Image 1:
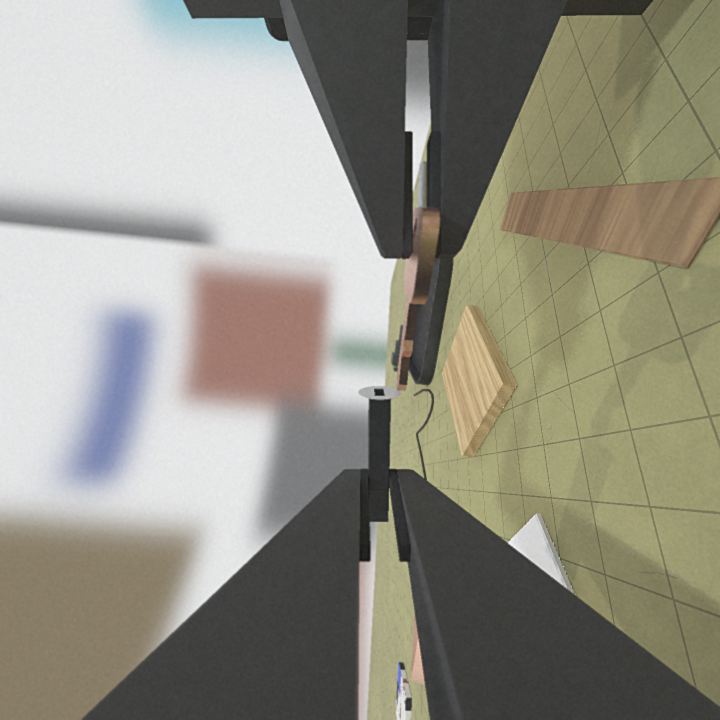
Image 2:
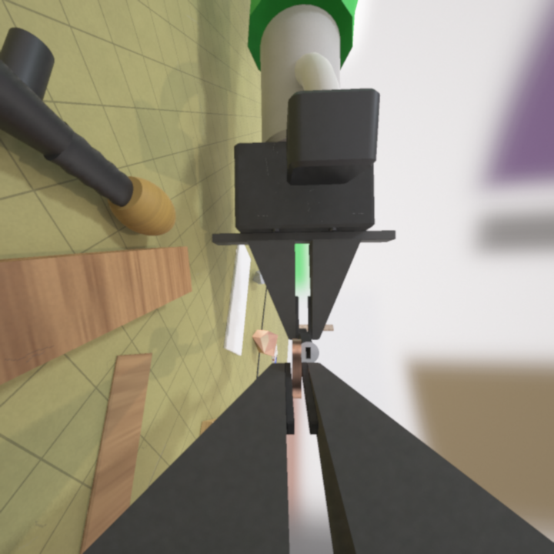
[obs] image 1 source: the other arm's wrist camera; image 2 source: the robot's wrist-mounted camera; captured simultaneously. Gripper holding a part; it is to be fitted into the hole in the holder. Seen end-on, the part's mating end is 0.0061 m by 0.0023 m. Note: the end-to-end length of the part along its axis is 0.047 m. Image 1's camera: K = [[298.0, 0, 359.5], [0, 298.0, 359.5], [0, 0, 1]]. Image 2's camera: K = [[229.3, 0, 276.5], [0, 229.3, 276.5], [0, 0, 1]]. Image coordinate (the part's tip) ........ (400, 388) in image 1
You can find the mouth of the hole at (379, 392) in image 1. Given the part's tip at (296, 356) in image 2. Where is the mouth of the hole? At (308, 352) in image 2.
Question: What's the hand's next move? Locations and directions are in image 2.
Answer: Tilt the part's back end 14.1° farther from the camera, pivoting on its tip. Move the part 6.6 mm right. Then push it straight in.
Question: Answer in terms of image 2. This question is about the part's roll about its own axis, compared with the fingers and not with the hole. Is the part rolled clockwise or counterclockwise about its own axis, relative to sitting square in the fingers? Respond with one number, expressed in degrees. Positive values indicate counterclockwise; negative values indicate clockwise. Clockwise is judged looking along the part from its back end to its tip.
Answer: -1.5
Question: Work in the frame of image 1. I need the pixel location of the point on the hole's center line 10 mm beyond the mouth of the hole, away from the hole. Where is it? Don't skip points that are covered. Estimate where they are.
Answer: (379, 357)
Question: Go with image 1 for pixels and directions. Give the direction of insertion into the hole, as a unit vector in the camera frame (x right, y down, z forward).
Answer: [0.00, 0.98, 0.21]
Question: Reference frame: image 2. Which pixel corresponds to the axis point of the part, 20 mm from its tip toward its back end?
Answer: (296, 361)
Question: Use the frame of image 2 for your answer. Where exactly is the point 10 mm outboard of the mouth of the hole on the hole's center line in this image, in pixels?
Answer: (310, 359)
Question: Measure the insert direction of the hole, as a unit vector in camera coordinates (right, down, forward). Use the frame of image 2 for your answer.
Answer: [0.02, 0.00, 1.00]
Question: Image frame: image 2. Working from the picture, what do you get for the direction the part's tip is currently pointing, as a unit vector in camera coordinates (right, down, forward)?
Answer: [0.08, 0.24, 0.97]
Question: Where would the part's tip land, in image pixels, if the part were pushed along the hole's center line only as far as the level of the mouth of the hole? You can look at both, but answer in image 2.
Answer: (296, 356)
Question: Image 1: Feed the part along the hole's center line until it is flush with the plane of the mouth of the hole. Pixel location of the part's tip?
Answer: (400, 390)
